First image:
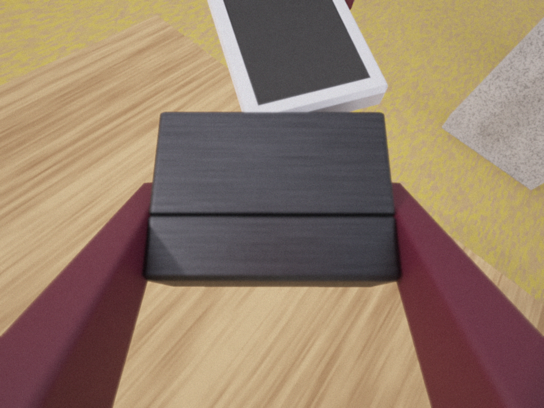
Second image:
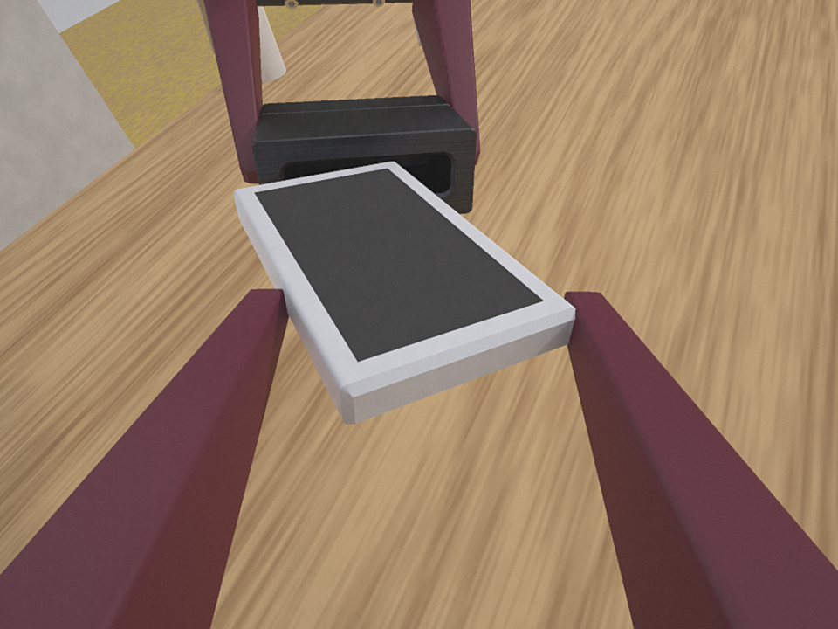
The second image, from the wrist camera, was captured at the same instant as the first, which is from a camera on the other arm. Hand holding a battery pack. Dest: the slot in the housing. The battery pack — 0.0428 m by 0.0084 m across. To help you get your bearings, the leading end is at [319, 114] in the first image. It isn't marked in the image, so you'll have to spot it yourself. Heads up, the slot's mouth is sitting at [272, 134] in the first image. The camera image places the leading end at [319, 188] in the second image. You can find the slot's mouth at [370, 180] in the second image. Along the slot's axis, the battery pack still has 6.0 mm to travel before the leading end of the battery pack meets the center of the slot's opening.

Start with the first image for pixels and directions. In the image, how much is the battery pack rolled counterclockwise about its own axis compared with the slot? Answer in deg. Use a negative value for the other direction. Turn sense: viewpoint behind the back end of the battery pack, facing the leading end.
0

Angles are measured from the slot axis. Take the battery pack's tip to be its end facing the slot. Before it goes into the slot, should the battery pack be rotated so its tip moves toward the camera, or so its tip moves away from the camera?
It should be rotated so its tip moves away from the camera.

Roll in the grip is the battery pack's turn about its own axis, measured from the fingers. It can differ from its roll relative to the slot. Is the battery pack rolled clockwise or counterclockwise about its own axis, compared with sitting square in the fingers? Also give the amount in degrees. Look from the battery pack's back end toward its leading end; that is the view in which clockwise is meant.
Clockwise, 1 deg

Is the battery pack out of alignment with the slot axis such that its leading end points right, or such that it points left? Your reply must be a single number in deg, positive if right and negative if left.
17

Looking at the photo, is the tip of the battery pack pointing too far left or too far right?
It's pointing too far right.
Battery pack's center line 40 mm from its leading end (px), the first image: [280, 18]
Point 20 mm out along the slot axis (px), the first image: [272, 76]
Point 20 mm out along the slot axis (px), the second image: [379, 209]
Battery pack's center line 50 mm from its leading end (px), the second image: [403, 287]
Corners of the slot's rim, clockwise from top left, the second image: [281, 165], [452, 154], [451, 193], [288, 206]
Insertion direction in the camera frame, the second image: [-0.19, -0.56, 0.81]
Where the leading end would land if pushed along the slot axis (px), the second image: [318, 180]
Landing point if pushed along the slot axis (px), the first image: [320, 132]
